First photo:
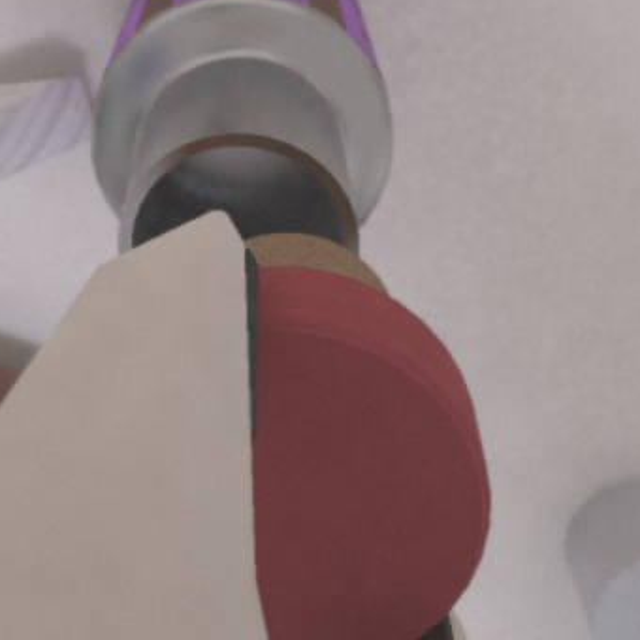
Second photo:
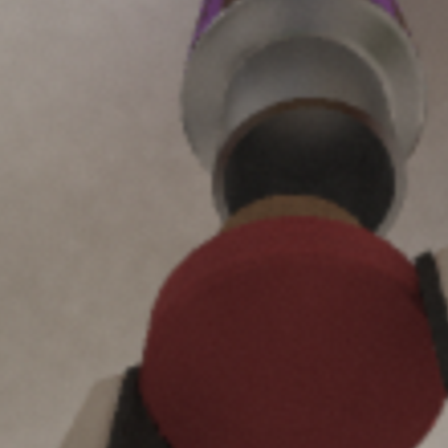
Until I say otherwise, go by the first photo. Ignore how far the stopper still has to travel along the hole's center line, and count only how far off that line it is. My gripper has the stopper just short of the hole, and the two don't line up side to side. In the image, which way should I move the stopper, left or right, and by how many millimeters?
Left, 7 mm
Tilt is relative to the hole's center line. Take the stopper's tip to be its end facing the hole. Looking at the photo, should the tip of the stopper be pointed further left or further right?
It should be pointed further left.
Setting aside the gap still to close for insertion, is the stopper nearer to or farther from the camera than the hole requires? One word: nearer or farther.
farther
